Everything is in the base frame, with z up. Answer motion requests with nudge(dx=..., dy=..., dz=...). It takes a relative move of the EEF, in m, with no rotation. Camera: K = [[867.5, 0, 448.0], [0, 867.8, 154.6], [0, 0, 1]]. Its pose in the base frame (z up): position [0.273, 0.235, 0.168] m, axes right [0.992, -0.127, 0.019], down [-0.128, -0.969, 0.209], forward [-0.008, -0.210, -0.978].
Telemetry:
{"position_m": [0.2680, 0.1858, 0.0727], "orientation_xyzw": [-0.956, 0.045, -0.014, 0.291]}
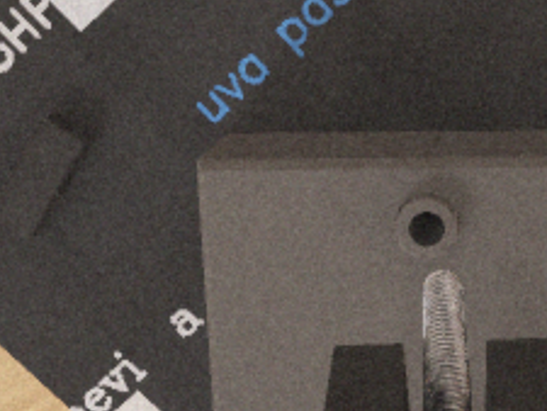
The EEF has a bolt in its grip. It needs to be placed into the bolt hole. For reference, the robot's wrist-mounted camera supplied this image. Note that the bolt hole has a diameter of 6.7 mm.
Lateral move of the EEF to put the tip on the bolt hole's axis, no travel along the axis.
nudge(dx=-0.0026, dy=0.0002, dz=0.0000)
